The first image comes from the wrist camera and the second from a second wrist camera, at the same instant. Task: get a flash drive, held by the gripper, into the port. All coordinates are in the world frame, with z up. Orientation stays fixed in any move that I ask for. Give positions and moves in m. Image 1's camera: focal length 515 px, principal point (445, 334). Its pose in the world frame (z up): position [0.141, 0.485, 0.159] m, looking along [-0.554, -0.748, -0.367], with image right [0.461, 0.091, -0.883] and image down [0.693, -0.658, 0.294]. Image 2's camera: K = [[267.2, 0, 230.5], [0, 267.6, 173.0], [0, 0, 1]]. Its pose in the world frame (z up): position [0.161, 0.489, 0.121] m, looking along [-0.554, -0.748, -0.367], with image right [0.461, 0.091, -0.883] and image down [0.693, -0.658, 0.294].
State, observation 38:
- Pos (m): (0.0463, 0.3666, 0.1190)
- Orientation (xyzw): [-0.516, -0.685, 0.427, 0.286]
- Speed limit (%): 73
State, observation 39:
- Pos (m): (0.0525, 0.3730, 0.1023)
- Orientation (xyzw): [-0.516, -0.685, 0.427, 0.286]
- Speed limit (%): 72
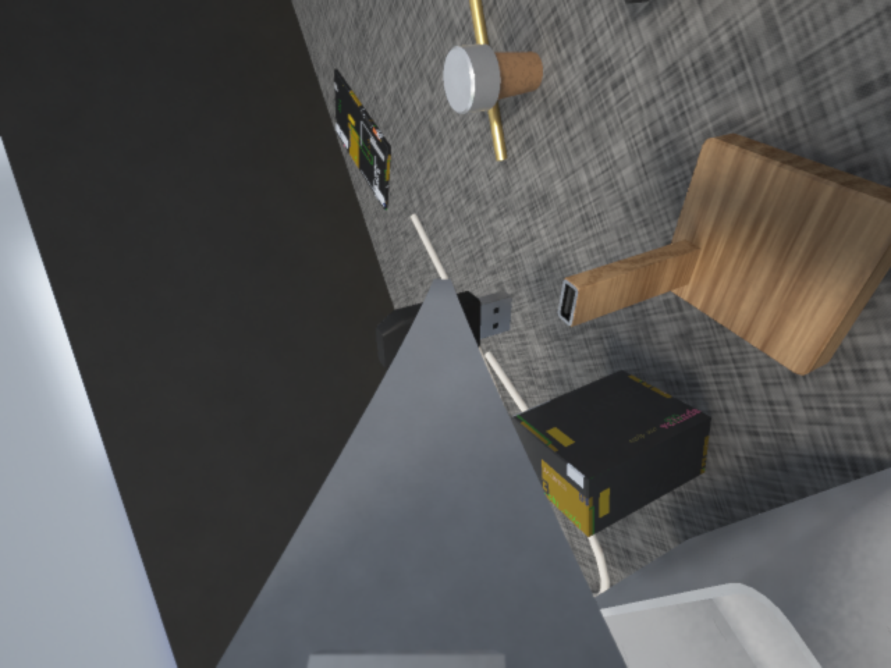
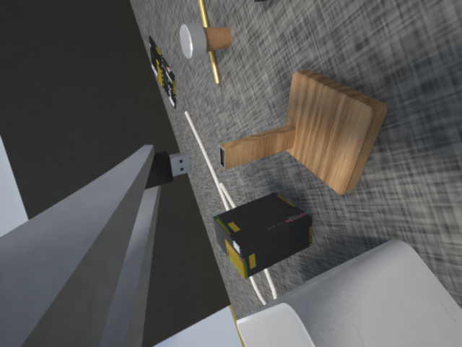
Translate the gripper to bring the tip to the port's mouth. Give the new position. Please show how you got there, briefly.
Now at (0.0525, 0.3730, 0.1023)
Move by (0.0052, 0.0008, -0.0190)
x: 0.0525 + 0.0052 = 0.0577
y: 0.3730 + 0.0008 = 0.3738
z: 0.1023 - 0.0190 = 0.0833
Answer: (0.0577, 0.3738, 0.0833)
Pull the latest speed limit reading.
72%
